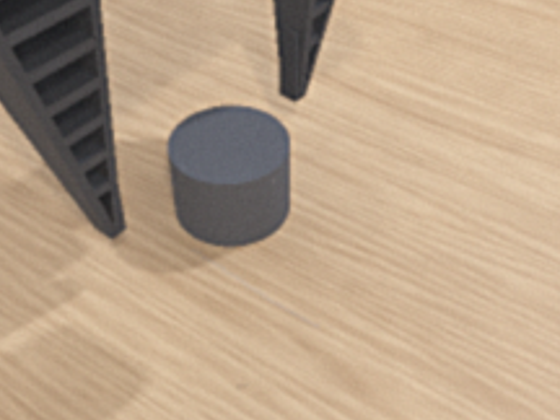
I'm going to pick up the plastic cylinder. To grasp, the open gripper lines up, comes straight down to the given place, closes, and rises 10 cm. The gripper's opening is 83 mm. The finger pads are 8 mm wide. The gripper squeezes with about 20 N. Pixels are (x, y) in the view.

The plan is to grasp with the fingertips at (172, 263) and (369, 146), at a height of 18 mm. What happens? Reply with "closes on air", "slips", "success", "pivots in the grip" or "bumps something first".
slips
